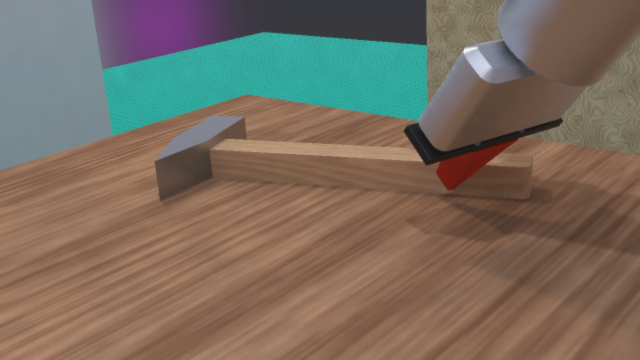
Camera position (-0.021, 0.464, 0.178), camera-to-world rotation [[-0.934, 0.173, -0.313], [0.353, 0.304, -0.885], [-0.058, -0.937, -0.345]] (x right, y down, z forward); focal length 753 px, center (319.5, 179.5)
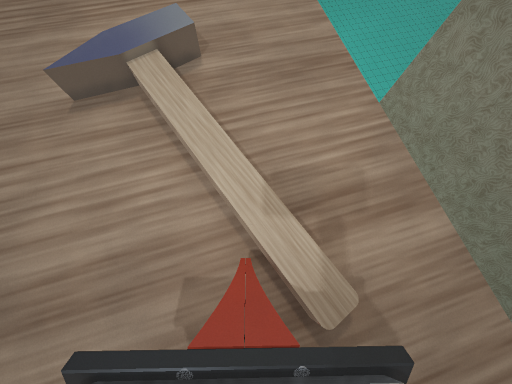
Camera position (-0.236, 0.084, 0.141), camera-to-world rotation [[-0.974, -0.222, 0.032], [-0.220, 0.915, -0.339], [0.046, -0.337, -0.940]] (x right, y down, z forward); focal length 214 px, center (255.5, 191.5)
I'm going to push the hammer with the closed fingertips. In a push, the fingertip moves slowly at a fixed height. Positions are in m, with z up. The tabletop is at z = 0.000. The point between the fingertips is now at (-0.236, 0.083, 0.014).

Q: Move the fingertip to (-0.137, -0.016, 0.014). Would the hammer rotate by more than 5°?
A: No

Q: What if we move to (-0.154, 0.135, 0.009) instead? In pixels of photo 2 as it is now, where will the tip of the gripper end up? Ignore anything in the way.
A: (62, 336)

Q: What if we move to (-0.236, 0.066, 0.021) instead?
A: (252, 235)

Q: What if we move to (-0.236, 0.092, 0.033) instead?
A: (240, 287)

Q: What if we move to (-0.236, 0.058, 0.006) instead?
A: (254, 226)

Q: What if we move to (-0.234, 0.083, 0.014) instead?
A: (241, 266)
